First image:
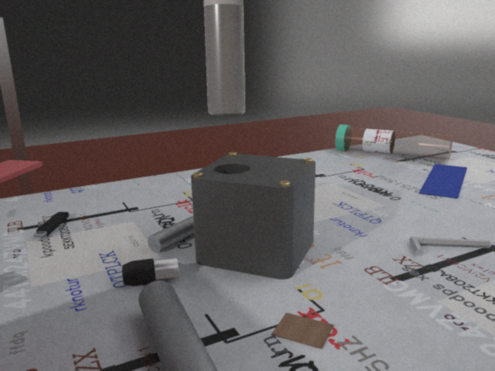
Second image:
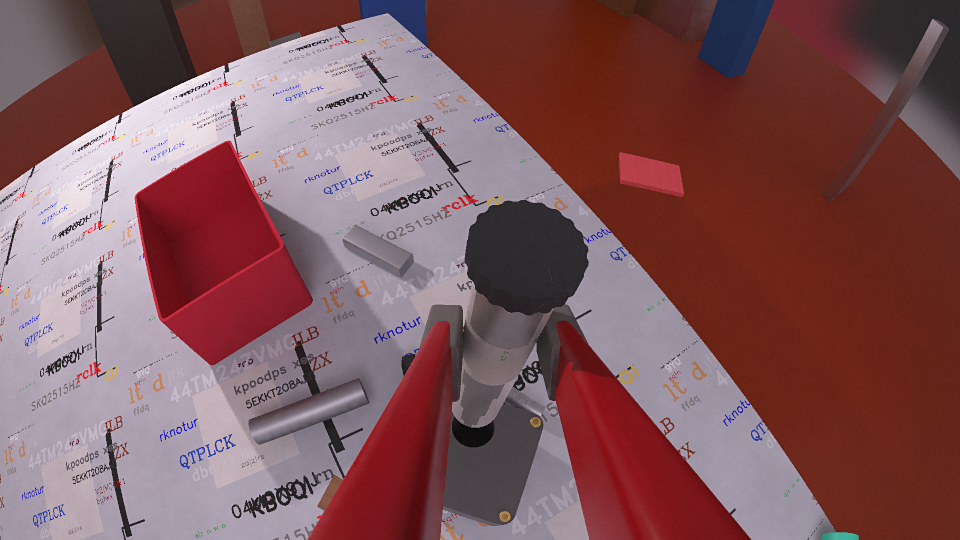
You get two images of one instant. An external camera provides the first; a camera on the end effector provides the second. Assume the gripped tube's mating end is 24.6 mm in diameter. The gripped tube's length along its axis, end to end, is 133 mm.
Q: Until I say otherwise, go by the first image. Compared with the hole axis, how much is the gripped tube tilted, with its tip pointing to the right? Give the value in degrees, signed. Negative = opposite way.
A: 0
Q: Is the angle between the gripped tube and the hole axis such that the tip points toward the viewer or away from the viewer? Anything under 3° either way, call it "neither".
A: toward
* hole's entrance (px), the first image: (232,168)
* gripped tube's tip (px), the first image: (226,113)
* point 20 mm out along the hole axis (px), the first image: (231,140)
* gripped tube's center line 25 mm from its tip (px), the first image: (225,74)
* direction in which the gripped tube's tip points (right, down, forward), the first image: [0.02, 0.97, 0.24]
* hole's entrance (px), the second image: (473,426)
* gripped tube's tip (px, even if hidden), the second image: (474,405)
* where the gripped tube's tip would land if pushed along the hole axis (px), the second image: (473,423)
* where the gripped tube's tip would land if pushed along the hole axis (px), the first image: (228,168)
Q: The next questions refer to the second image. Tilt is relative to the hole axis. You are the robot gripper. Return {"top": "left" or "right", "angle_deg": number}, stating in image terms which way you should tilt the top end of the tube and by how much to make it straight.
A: {"top": "left", "angle_deg": 4}
